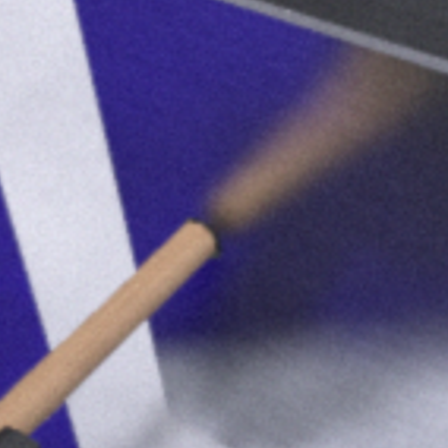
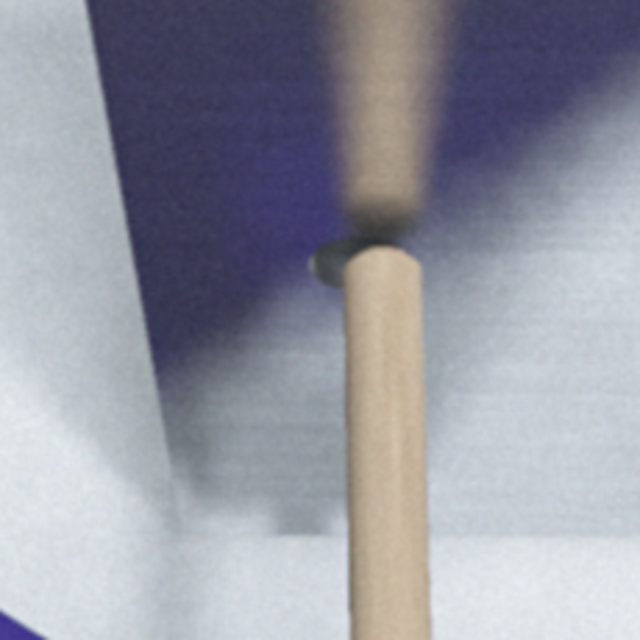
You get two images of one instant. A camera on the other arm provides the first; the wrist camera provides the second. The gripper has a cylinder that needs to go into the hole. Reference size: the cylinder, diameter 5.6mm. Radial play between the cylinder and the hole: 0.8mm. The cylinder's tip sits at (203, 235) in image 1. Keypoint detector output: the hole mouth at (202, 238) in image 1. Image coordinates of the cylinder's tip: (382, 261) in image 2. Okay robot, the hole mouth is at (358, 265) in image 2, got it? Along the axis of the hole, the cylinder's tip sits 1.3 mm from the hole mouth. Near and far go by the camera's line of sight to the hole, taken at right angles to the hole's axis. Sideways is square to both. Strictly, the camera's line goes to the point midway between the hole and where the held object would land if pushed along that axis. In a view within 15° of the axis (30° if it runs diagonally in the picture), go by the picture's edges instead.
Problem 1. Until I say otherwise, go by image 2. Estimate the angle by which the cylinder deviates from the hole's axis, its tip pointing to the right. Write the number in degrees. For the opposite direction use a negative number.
-1.1

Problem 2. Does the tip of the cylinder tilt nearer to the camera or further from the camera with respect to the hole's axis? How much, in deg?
1.8 deg nearer

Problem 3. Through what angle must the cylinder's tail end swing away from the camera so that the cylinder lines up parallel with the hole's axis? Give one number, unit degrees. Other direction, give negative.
-1.8

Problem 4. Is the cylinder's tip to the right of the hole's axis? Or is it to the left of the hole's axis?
right

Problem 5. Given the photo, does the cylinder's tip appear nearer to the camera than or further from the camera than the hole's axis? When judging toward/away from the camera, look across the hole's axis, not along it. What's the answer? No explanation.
nearer

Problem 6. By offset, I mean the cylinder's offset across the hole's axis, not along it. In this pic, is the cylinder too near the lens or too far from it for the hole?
Too near
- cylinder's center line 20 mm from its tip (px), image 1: (106, 329)
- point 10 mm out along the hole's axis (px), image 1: (155, 281)
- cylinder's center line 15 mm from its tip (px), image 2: (386, 451)
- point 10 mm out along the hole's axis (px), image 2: (358, 385)
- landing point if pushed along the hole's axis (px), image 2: (382, 246)
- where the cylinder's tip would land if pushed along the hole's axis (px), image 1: (209, 229)
